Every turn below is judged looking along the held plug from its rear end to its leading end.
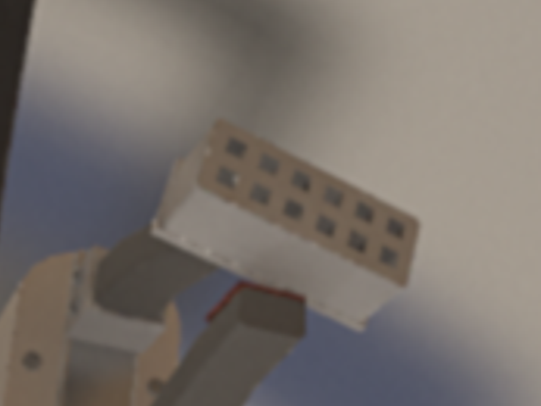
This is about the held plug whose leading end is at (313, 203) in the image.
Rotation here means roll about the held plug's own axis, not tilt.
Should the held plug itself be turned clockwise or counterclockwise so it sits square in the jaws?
clockwise
